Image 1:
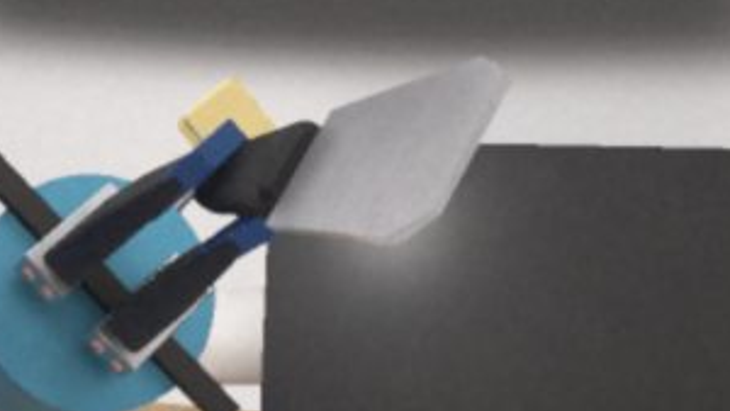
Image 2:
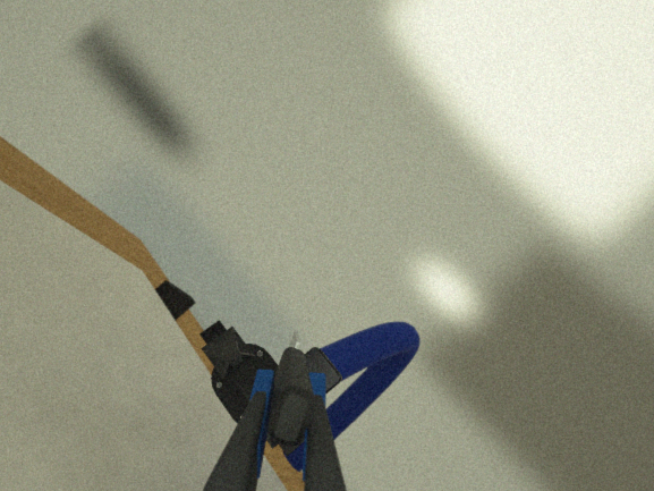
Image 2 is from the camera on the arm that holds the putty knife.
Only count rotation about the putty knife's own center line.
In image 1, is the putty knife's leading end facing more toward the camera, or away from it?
toward
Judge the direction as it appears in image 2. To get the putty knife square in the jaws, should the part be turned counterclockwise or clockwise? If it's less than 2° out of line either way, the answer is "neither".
counterclockwise
